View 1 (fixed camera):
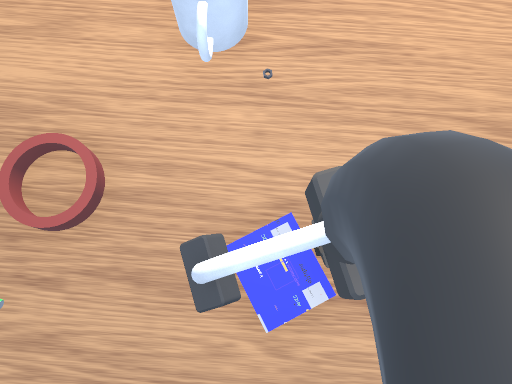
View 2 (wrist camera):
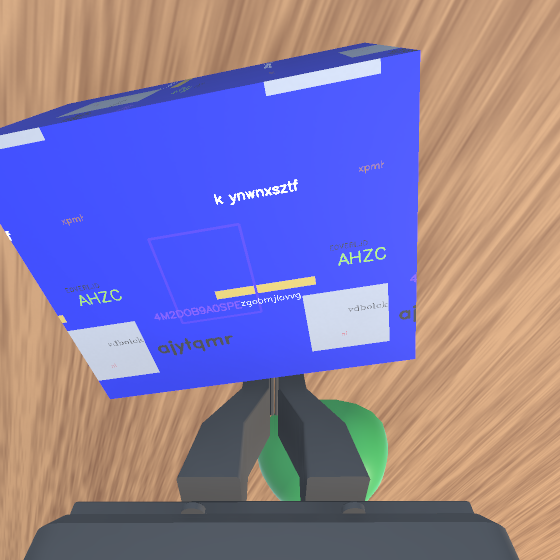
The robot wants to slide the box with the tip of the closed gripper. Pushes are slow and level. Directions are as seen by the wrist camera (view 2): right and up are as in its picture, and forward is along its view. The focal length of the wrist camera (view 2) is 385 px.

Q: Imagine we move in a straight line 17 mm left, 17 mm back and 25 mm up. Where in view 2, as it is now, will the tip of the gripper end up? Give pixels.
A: (217, 287)

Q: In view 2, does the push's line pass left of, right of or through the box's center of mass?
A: Left of it

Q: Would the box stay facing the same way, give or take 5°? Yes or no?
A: No

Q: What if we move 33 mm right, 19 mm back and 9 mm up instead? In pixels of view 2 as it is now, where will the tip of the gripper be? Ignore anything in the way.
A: (383, 342)
